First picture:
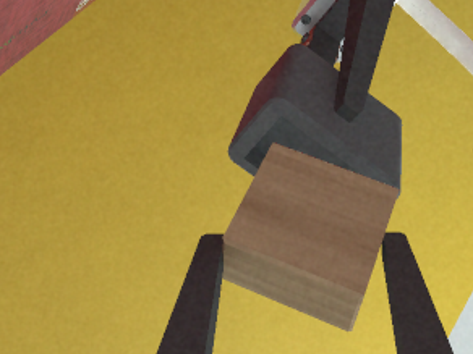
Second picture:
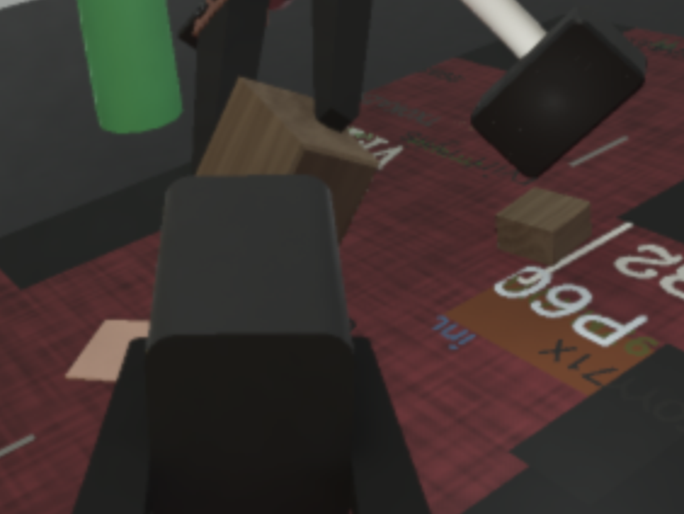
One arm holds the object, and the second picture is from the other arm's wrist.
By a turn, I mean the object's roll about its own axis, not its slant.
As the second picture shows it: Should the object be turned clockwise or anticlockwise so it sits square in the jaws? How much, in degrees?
7° clockwise
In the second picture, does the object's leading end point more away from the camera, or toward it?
toward
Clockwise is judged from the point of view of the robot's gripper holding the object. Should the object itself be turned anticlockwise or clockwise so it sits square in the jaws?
anticlockwise
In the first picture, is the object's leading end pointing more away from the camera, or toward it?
away
